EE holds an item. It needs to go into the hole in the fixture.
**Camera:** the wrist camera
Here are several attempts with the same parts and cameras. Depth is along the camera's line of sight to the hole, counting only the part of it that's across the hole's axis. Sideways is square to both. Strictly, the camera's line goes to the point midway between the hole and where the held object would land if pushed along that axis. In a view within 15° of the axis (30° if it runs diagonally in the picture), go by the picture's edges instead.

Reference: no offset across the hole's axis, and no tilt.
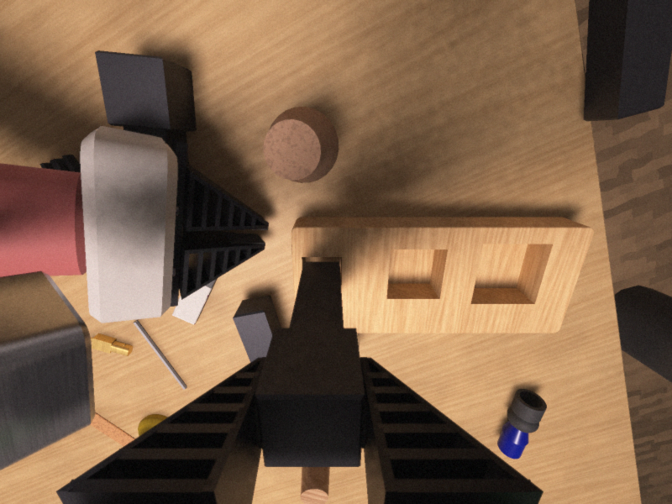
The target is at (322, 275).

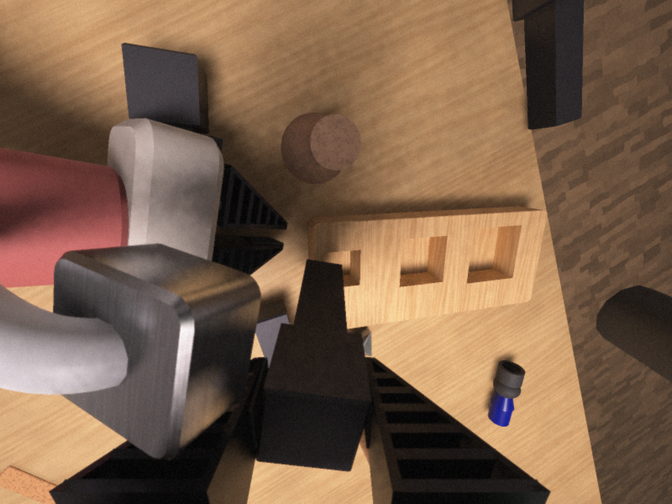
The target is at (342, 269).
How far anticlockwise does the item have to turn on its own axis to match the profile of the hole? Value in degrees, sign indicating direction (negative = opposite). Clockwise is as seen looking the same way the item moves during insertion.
10
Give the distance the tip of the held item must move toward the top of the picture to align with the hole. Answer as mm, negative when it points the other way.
1.4
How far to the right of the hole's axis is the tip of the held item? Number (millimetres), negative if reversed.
-16.0
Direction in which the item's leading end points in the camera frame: [0.00, -0.37, 0.93]

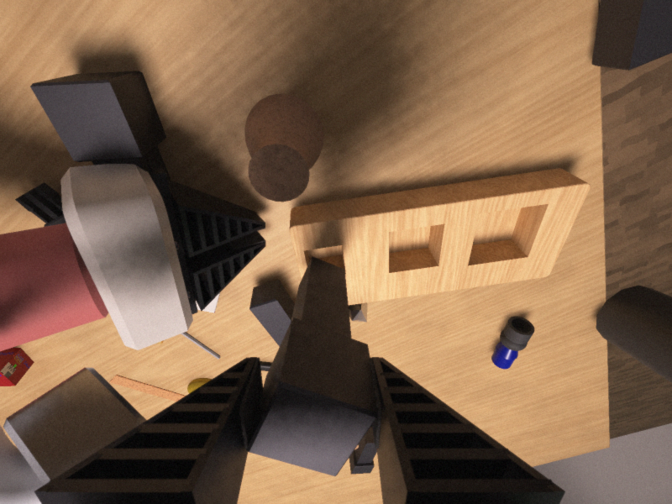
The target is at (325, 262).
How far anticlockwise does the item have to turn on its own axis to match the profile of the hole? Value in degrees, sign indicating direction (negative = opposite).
31
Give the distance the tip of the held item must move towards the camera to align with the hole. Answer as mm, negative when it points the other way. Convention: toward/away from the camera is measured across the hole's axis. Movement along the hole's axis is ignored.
0.5
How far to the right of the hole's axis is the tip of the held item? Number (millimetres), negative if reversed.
-3.4
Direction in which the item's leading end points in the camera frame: [0.00, -0.37, 0.93]

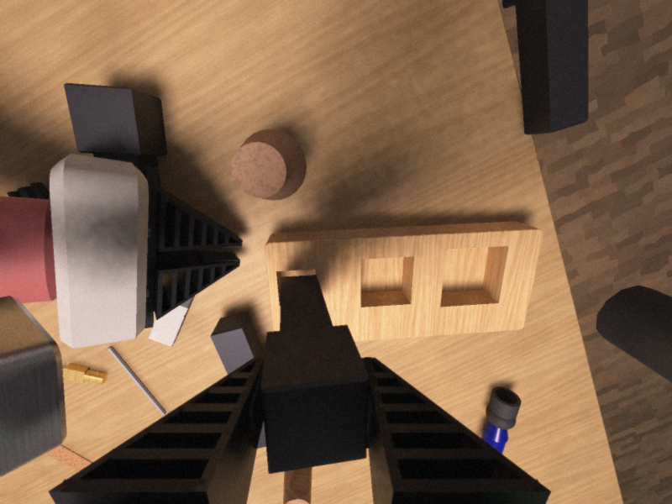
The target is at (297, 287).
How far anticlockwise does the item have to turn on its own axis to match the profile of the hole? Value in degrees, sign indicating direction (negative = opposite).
2
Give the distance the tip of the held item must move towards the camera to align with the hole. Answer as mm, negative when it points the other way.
-0.7
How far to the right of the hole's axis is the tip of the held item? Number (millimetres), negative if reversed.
1.8
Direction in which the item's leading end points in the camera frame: [-0.16, -0.26, 0.95]

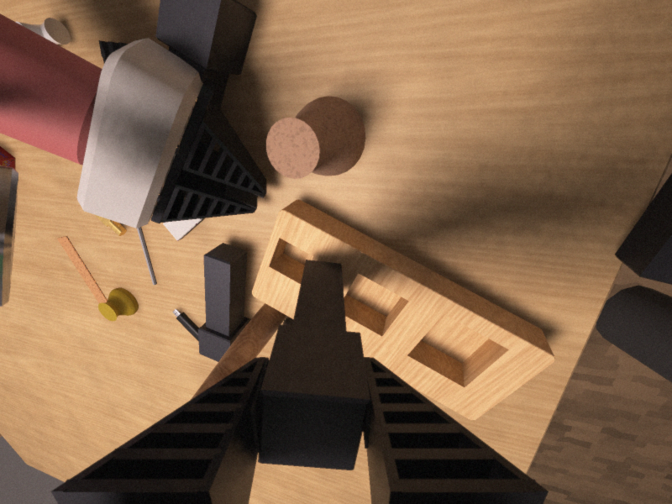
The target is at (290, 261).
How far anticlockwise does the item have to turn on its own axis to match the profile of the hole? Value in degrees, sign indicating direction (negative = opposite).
-17
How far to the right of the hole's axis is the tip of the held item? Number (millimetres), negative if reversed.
22.8
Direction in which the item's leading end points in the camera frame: [0.00, -0.37, 0.93]

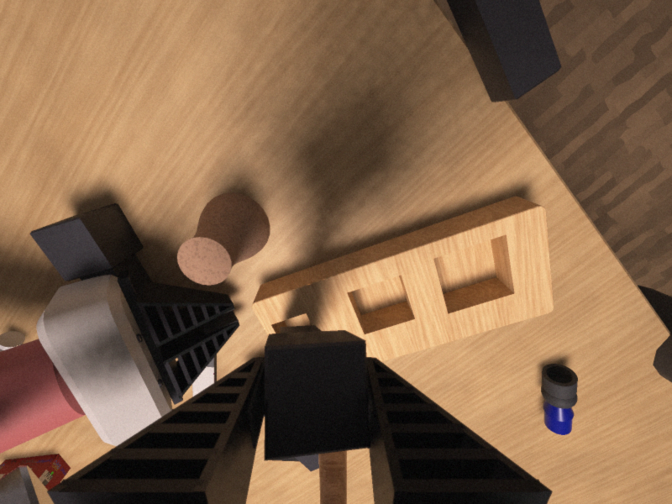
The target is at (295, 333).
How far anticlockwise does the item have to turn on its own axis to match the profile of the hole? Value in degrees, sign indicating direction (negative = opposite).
22
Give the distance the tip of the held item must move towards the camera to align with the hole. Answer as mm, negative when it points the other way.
0.3
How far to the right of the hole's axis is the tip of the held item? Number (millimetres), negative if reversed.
2.2
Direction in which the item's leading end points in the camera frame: [-0.17, 0.15, 0.97]

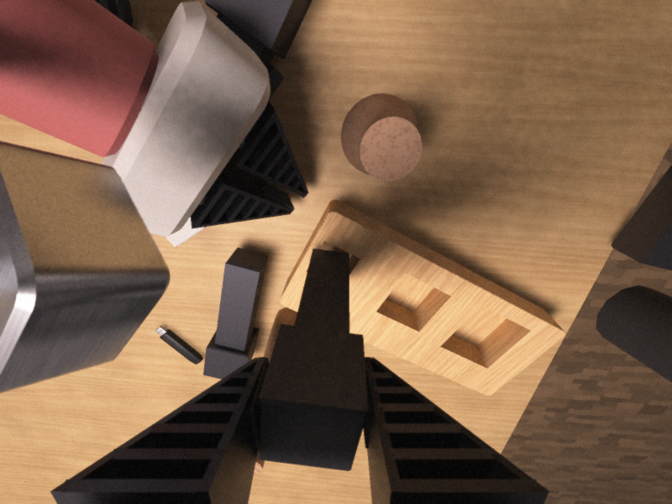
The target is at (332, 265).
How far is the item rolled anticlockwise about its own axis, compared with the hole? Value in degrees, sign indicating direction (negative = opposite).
21
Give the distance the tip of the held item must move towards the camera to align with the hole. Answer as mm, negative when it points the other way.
-0.6
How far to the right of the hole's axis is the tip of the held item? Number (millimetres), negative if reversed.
-2.4
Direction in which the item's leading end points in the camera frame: [0.05, -0.46, 0.89]

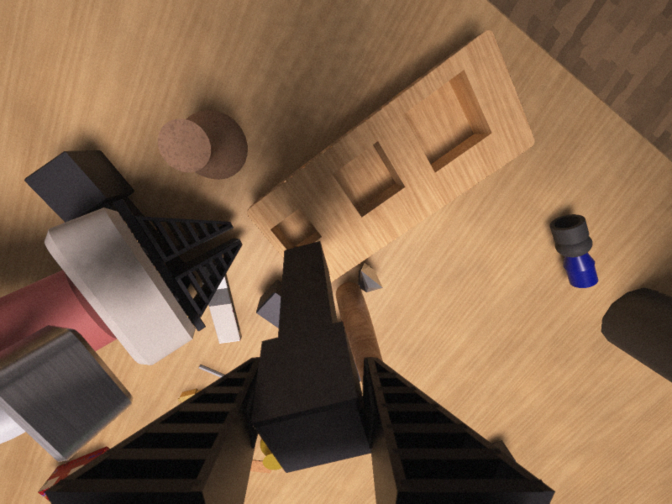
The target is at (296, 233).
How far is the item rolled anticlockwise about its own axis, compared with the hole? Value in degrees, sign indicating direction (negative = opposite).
-21
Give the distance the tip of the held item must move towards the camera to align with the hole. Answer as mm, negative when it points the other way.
9.2
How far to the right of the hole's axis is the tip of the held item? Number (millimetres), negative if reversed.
7.6
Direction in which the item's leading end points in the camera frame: [-0.10, -0.51, 0.86]
